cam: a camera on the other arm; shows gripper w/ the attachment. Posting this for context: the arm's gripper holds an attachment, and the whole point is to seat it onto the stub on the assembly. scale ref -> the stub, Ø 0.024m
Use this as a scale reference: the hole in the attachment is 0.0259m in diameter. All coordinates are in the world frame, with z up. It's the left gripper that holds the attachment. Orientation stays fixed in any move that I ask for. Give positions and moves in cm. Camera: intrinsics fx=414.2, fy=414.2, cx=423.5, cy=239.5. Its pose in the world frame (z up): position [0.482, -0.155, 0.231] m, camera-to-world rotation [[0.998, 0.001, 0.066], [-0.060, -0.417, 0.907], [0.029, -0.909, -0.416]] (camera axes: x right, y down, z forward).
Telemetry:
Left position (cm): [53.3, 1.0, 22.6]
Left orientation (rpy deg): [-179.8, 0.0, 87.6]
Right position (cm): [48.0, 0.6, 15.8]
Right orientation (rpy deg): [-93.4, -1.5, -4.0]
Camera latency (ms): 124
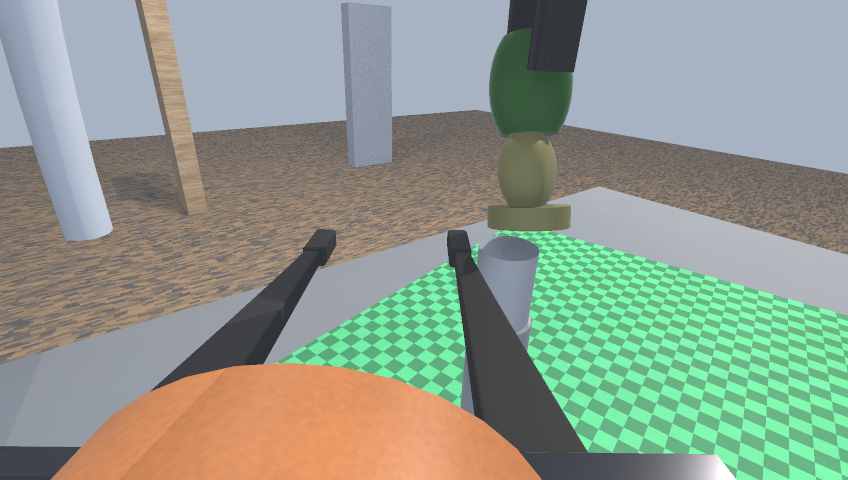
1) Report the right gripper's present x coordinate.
48.0
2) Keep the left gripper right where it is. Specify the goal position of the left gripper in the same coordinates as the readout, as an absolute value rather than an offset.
[53.3, 1.0, 22.6]
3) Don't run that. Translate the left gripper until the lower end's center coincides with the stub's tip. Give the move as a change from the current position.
[-0.7, 0.0, -0.9]
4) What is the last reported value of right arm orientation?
[-93.4, -1.5, -4.0]
